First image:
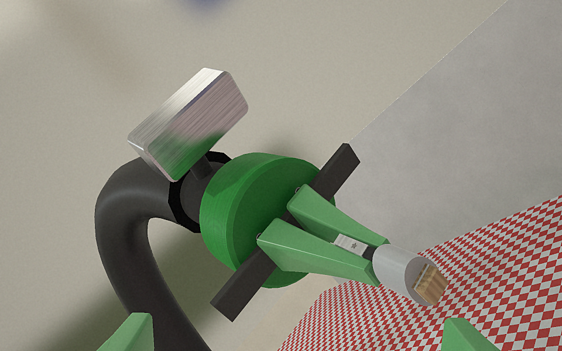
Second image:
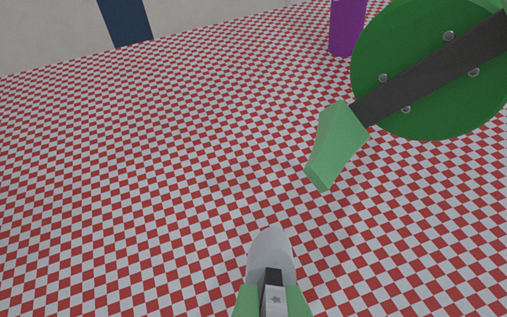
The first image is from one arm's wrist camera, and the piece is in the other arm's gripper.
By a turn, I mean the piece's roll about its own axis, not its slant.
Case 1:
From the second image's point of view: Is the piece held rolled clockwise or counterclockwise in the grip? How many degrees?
clockwise, 7 degrees
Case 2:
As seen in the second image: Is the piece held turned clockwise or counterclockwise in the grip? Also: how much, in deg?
clockwise, 7 degrees
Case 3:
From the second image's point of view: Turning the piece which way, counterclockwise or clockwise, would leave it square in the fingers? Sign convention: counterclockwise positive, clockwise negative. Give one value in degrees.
7
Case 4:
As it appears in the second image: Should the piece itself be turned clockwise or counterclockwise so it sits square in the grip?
counterclockwise
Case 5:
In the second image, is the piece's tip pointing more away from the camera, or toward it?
away
